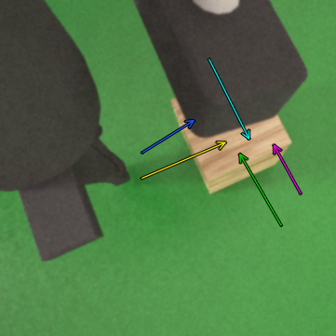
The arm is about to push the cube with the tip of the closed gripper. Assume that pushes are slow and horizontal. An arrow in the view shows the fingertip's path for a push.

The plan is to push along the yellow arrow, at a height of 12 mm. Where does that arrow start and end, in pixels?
From [141, 178] to [225, 142]

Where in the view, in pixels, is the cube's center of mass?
[228, 135]

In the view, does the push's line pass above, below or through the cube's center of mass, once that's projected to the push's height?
Through it

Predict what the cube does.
It slides along with almost no turn.
